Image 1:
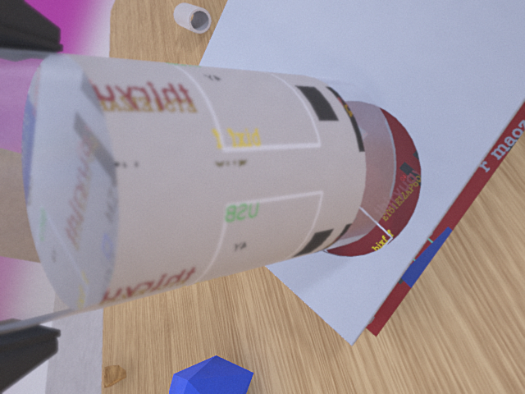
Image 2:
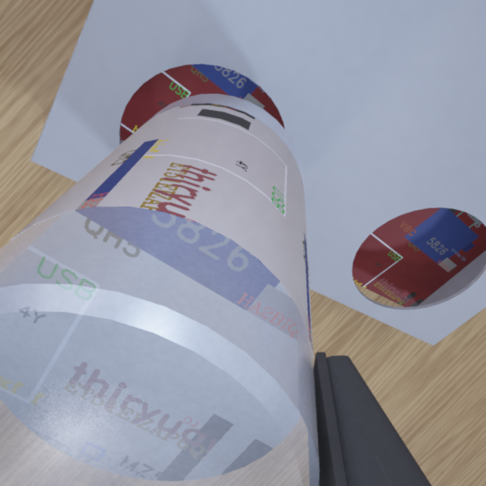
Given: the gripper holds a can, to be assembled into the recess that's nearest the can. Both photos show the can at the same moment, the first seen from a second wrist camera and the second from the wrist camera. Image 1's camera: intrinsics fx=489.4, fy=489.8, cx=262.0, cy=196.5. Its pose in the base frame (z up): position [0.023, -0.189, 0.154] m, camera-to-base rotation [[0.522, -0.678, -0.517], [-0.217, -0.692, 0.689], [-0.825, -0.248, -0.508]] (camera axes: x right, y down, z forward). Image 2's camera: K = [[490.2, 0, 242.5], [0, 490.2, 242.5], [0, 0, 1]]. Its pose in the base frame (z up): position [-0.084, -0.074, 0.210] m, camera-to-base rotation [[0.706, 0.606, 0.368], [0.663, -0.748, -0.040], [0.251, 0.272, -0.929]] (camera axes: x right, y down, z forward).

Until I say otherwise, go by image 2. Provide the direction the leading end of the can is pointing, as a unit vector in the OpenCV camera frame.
[0.09, -0.45, 0.89]
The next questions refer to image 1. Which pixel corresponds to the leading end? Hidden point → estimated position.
(328, 163)
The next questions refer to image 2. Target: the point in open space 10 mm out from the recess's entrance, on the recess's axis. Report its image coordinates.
(201, 161)
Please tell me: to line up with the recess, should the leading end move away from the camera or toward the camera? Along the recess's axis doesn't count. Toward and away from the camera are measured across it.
toward
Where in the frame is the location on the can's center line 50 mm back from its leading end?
(187, 252)
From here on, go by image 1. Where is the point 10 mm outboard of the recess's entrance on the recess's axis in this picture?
(331, 178)
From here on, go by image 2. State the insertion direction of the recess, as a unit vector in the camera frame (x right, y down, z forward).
[-0.01, -0.64, 0.77]
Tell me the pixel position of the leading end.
(216, 181)
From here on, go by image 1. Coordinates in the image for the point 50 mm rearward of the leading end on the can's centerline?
(208, 173)
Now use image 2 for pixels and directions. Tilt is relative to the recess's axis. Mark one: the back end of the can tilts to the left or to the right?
left
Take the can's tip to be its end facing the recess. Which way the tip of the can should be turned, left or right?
It should be turned to the left.
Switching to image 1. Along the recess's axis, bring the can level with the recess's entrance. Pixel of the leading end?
(350, 165)
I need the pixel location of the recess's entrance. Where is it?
(343, 179)
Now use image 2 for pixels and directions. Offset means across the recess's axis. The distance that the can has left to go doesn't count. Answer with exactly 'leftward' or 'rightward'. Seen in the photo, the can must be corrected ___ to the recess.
leftward
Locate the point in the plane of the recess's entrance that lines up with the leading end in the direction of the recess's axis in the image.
(217, 153)
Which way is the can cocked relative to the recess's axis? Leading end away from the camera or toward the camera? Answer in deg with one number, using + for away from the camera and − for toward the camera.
12
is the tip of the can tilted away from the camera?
yes
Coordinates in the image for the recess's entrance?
(203, 147)
